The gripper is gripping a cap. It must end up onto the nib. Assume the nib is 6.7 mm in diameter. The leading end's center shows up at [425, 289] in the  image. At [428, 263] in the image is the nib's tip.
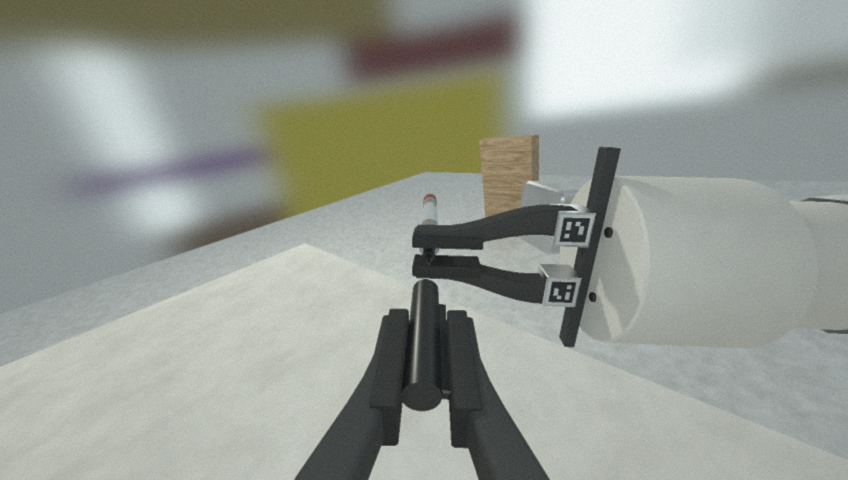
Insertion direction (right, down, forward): [0.01, -0.35, 0.94]
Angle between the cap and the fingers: 0 degrees
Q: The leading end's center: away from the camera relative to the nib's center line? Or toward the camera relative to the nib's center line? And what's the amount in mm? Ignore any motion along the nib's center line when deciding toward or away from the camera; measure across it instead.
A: 0 mm
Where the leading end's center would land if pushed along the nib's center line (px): [426, 263]
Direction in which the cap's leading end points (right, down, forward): [0.02, -0.39, 0.92]
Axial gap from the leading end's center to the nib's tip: 23 mm
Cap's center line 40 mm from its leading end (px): [422, 371]
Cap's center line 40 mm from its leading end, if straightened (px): [422, 366]
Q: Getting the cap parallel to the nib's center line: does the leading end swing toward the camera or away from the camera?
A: Away
